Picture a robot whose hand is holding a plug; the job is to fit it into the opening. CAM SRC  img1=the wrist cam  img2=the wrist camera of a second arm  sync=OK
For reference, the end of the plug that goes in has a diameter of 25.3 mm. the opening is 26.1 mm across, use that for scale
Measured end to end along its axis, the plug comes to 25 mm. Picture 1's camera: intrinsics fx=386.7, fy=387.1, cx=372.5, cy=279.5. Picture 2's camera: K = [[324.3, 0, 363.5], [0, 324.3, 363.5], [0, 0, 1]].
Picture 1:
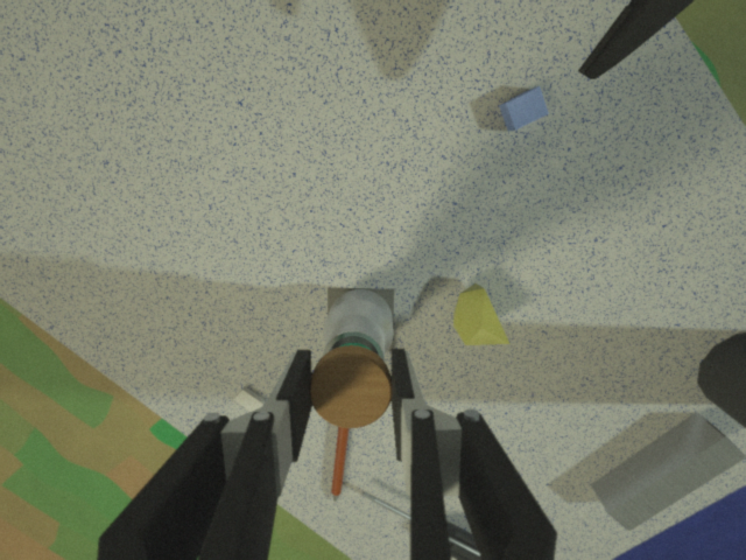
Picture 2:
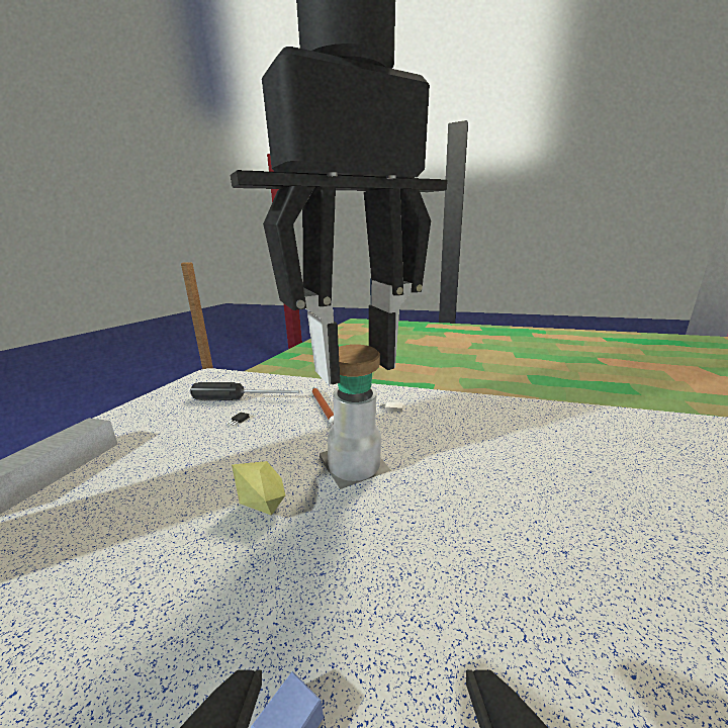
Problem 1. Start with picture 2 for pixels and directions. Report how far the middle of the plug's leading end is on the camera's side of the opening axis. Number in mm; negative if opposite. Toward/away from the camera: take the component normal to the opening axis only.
0.2
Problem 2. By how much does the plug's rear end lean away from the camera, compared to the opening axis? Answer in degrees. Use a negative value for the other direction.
0
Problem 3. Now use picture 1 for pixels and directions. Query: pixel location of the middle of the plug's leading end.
(353, 365)
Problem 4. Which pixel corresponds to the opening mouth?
(353, 360)
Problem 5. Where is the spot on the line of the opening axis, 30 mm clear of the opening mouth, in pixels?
(348, 390)
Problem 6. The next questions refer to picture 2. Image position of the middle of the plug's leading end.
(354, 385)
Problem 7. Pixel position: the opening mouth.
(355, 392)
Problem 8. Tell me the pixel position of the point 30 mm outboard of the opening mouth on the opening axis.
(355, 354)
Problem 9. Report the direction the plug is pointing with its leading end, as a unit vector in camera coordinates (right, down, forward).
[0.01, 0.91, 0.42]
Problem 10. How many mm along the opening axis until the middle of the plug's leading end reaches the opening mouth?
5.9 mm
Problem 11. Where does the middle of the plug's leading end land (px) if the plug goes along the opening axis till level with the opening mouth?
(354, 392)
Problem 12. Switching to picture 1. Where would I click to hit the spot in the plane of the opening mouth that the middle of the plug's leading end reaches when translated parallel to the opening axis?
(354, 360)
